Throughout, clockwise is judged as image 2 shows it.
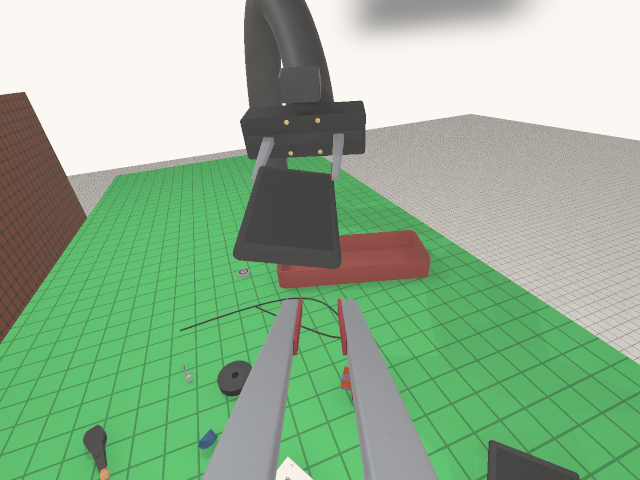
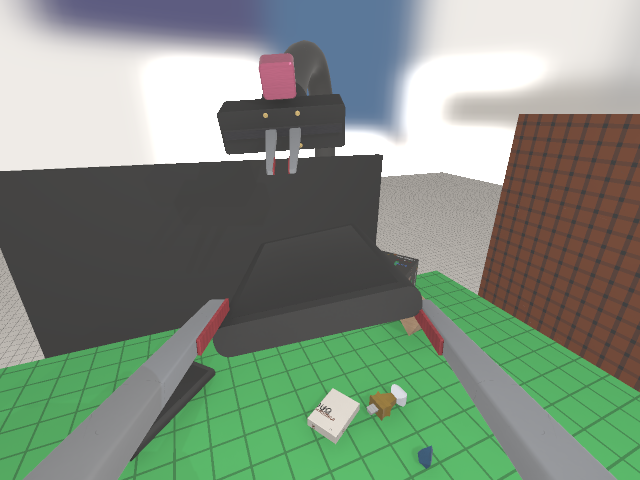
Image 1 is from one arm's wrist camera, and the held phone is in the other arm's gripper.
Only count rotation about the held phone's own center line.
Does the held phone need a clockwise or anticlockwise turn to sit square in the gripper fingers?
clockwise
